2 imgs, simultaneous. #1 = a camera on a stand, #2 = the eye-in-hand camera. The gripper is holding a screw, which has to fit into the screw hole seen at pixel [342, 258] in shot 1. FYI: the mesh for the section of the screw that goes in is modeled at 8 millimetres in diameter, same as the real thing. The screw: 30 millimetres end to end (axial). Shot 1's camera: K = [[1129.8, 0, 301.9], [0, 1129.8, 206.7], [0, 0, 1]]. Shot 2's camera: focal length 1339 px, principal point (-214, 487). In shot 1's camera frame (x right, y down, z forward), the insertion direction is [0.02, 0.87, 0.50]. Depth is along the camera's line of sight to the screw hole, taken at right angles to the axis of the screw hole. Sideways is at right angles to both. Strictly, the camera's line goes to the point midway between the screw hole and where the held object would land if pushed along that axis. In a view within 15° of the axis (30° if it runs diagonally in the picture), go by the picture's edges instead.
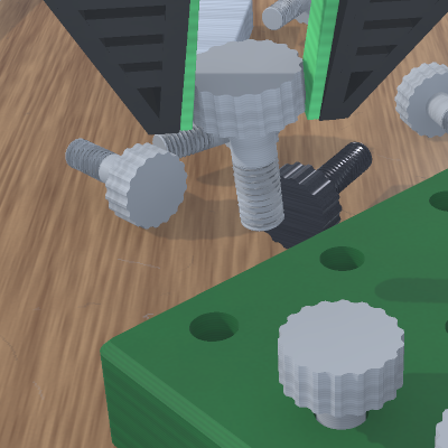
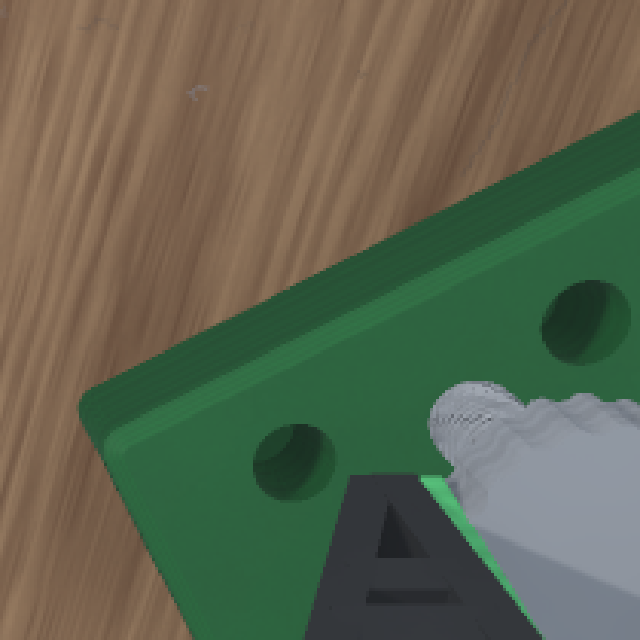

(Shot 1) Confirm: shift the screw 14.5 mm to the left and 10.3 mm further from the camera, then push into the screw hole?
No. That move goes the wrong way. Tilt the screw's back end 3.6° to the right and 5.6° further from the camera, pivoting on its tip. Shift the screw 14.5 mm to the right and 10.3 mm further from the camera. Then guide it straight in.

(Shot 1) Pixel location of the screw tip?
(262, 218)

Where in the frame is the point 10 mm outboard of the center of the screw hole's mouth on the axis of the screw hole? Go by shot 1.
(342, 213)

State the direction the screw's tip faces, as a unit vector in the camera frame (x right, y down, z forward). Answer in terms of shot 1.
[0.08, 0.81, 0.58]

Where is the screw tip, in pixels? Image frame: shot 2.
(471, 419)

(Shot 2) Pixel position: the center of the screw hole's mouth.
(586, 323)

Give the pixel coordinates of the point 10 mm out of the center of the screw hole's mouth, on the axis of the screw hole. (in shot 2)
(638, 340)

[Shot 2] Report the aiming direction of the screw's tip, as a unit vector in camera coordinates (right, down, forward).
[0.16, -0.36, 0.92]

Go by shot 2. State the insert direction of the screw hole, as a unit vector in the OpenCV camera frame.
[0.07, -0.29, 0.96]

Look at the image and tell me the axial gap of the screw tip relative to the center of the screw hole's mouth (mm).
15.2

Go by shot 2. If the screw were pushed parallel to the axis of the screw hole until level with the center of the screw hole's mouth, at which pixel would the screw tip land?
(411, 384)

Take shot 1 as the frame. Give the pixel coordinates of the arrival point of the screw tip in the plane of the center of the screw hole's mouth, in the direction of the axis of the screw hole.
(265, 290)

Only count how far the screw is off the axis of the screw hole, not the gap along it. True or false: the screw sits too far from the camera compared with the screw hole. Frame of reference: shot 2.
False

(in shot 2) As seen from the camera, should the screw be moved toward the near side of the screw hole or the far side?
far
